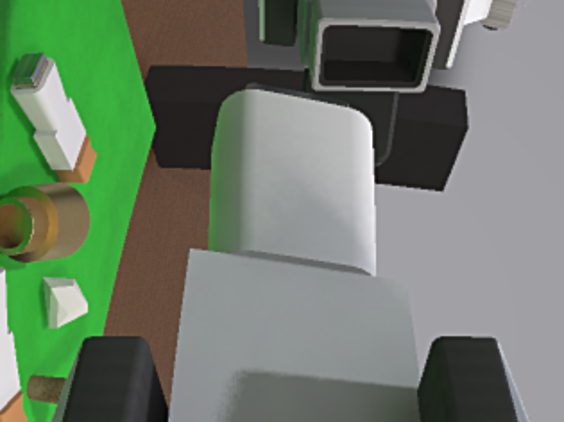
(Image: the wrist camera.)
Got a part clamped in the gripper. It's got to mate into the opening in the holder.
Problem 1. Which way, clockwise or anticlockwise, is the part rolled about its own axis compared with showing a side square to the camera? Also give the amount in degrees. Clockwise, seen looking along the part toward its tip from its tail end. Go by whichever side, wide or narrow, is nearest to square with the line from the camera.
clockwise, 13°
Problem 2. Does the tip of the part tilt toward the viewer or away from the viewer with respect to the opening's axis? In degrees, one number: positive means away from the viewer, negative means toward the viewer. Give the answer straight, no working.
8
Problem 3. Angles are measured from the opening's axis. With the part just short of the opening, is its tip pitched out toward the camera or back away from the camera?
Back away from the camera
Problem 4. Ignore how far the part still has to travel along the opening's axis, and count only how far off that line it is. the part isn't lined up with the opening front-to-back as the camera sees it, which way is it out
back, away from the camera
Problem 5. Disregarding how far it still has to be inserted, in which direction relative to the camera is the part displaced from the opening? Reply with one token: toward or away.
away
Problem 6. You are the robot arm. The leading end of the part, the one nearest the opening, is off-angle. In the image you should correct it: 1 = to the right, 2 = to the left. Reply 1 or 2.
2
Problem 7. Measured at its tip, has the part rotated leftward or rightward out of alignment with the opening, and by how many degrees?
Rightward, 2°
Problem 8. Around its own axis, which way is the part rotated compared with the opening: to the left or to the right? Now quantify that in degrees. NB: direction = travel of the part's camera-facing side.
right, 12°
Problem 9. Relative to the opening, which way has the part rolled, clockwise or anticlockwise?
clockwise
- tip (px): (290, 118)
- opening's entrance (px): (374, 58)
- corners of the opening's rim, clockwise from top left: (328, 29), (428, 33), (416, 85), (323, 83)
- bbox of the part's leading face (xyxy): [237, 82, 346, 151]
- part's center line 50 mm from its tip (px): (289, 350)
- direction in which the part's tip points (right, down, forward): [-0.01, -0.85, 0.53]
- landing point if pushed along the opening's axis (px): (287, 80)
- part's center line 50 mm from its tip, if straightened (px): (314, 371)
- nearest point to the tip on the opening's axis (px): (384, 94)
